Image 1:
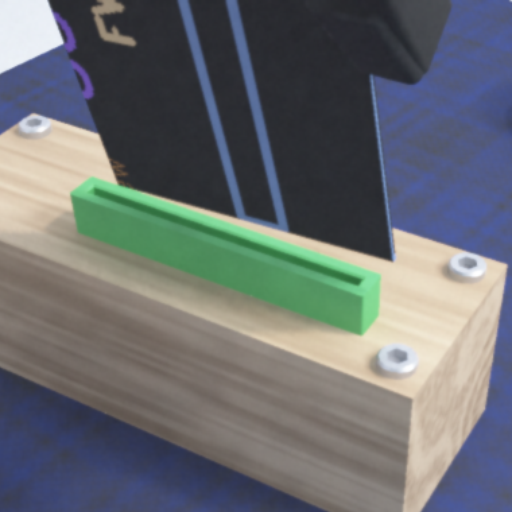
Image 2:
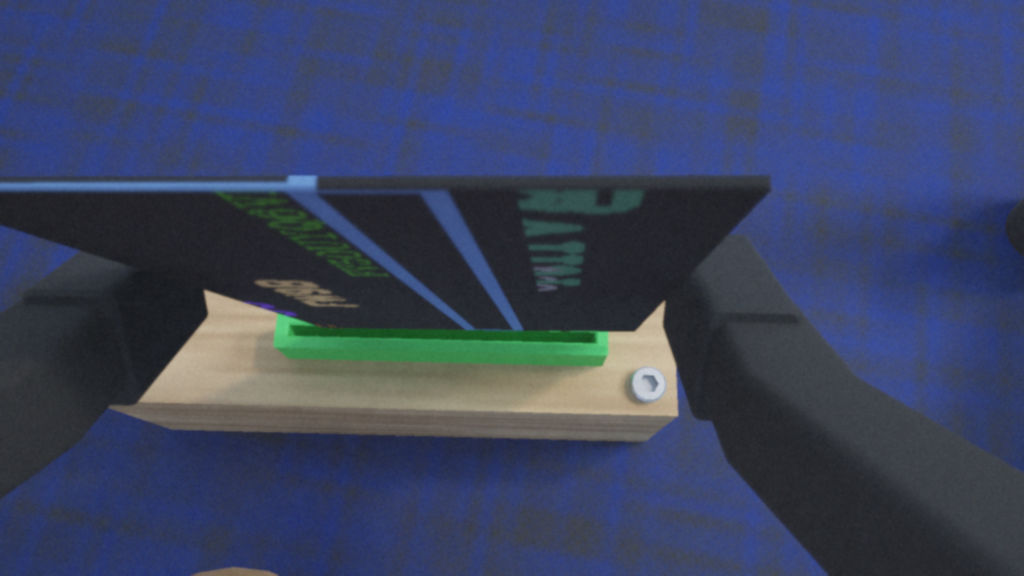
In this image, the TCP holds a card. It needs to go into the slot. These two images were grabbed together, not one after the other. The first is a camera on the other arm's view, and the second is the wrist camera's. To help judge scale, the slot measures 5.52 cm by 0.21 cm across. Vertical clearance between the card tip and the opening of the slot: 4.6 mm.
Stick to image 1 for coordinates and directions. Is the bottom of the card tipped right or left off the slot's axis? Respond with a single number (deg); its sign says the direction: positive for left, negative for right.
-9
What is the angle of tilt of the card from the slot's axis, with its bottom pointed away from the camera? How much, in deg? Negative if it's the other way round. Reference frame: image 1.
+6
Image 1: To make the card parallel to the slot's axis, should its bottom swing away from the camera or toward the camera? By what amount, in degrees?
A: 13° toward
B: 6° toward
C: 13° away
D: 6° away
B
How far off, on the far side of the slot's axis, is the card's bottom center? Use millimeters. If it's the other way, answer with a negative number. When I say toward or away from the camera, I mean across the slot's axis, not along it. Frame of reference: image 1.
-3.8
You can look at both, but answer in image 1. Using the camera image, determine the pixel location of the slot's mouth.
[217, 231]
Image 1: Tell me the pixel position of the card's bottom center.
[248, 220]
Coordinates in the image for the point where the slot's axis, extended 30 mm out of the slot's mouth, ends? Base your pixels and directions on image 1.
[203, 67]
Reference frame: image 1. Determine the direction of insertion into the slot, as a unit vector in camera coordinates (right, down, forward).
[0.00, 0.72, 0.70]
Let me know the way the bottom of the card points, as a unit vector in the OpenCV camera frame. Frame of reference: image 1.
[0.15, 0.62, 0.77]
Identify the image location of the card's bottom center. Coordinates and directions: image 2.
[476, 327]
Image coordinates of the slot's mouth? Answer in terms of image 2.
[441, 333]
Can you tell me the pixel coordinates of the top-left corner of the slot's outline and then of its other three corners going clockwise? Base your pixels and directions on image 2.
[290, 324], [594, 331], [594, 343], [288, 335]
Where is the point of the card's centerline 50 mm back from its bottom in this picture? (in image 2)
[423, 280]
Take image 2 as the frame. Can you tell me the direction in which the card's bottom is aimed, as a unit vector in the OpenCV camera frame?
[0.07, 0.15, 0.99]
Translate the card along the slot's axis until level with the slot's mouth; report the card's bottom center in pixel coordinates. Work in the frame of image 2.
[478, 334]
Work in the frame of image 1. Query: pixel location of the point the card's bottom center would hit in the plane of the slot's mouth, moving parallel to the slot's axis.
[249, 243]
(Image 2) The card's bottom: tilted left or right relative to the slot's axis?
right
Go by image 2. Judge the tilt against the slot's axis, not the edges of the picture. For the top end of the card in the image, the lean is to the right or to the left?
left
